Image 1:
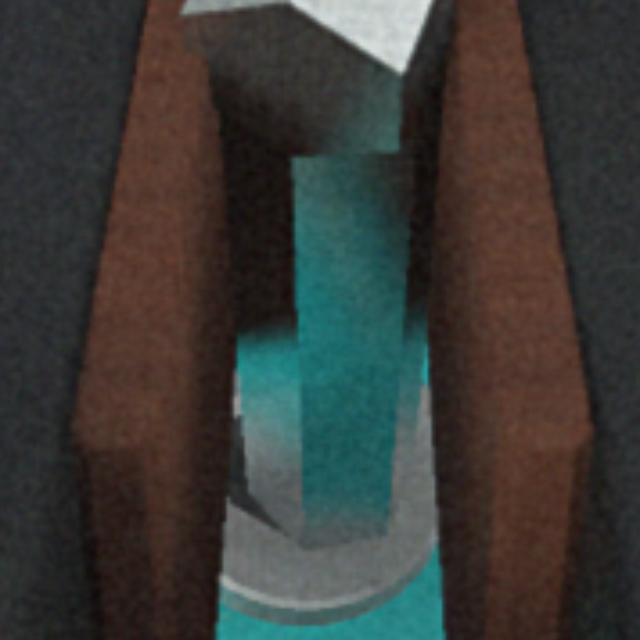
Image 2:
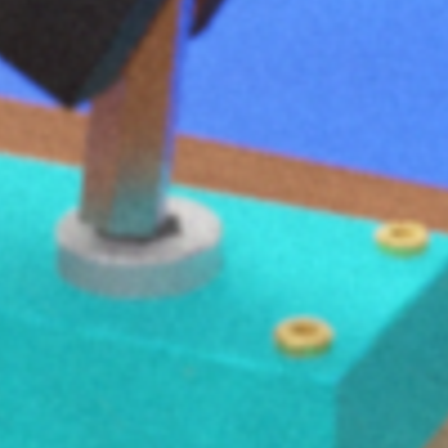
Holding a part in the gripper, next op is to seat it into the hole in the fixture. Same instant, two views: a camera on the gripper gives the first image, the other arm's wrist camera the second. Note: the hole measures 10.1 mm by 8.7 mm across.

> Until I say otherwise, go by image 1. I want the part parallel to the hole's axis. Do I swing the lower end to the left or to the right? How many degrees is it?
4° left

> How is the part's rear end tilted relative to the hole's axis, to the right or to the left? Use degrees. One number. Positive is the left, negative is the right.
4
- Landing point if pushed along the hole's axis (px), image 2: [120, 228]
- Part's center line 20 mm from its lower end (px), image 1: [332, 305]
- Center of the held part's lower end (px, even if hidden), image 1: [331, 482]
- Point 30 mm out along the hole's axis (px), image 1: [339, 234]
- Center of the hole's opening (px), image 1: [306, 462]
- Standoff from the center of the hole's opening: 0.6 mm

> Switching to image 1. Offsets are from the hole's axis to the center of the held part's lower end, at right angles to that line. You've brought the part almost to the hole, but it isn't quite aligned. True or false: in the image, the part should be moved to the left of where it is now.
True

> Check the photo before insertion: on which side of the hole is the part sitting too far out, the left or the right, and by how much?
The right, 1.6 mm

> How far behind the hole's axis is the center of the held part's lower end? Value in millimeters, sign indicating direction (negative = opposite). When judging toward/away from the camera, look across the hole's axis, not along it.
-1.1

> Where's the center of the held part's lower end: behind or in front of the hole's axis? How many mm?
1.1 mm in front
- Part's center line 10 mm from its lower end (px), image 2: [131, 132]

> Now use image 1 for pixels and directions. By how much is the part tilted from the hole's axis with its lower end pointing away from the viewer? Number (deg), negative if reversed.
-6

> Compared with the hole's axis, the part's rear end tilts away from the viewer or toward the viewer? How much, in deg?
6° away
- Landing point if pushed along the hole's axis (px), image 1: [331, 485]
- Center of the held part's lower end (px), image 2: [120, 223]

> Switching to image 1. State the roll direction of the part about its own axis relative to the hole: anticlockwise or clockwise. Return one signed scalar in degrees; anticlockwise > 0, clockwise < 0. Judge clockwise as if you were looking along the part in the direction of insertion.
-18

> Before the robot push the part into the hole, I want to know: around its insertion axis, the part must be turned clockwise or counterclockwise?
Counterclockwise
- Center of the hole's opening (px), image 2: [139, 225]

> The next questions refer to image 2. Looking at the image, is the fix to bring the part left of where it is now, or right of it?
The fix is to bring it right.

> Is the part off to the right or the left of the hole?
It's off to the left.
